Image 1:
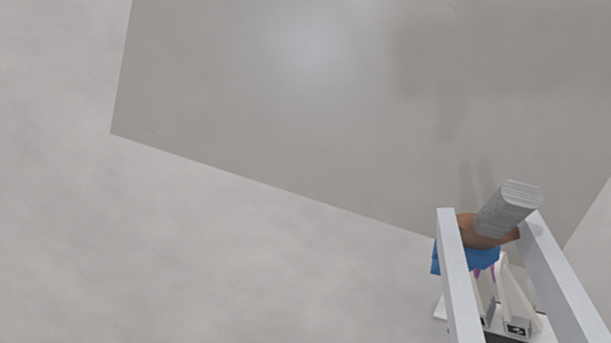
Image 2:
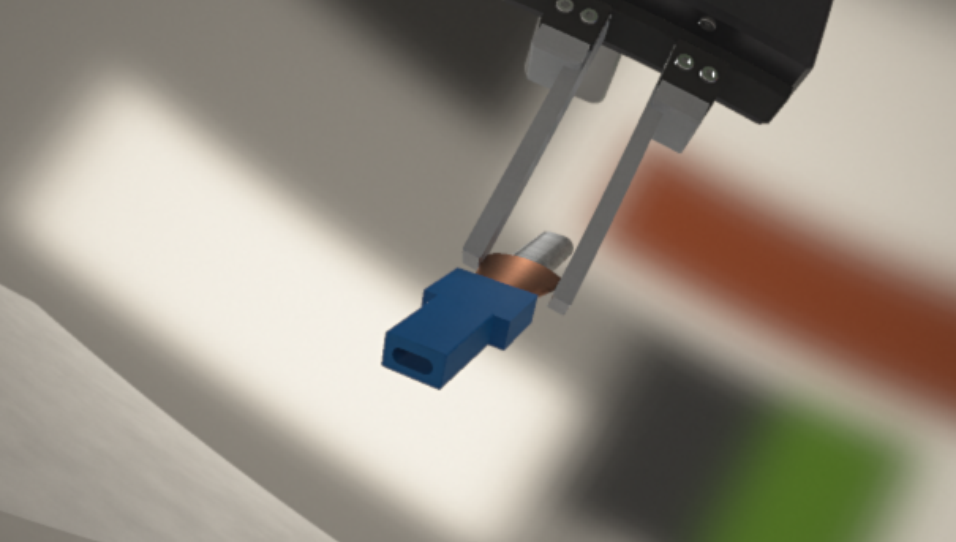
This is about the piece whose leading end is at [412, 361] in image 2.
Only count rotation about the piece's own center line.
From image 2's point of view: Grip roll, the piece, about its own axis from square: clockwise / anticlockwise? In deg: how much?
anticlockwise, 12.9°
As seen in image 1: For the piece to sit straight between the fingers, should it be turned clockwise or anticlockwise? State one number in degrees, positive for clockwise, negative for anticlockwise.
-12.9
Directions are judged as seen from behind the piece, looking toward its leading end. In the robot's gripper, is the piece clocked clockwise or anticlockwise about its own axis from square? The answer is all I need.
clockwise
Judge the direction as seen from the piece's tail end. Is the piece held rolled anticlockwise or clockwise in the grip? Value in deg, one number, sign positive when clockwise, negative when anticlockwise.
+12.9
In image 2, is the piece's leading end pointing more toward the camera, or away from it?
toward
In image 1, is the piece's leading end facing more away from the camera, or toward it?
away
